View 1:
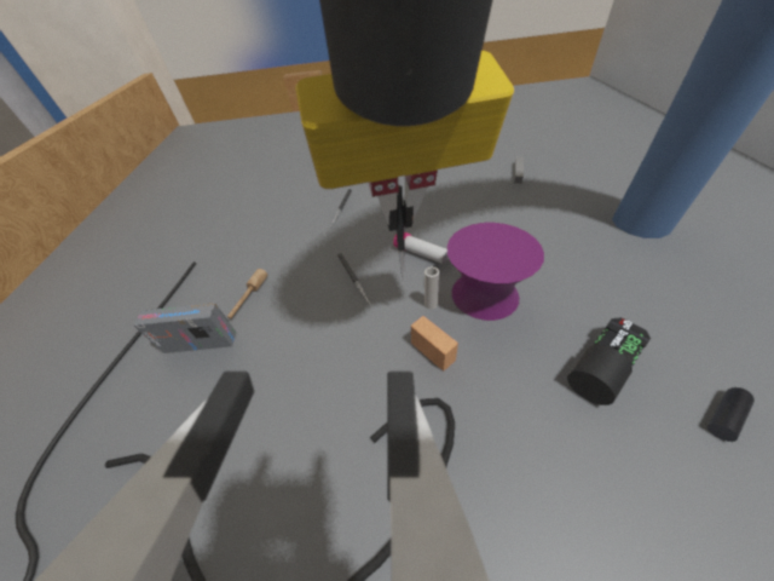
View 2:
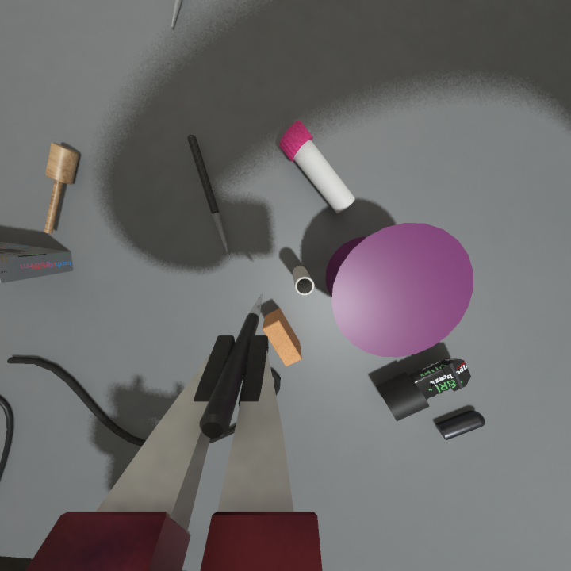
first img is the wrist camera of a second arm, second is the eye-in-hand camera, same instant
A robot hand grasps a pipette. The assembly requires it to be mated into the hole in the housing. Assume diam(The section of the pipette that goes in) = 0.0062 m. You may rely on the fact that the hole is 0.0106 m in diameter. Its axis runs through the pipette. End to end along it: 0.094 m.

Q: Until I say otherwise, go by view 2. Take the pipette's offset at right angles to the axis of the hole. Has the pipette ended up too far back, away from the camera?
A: Yes

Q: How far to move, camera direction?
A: 6.9 mm toward the camera.

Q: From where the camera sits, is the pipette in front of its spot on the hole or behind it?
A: behind

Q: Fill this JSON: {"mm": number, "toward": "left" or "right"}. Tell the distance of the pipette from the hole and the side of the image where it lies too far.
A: {"mm": 28.5, "toward": "left"}

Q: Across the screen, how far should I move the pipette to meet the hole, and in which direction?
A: 28.5 mm to the right
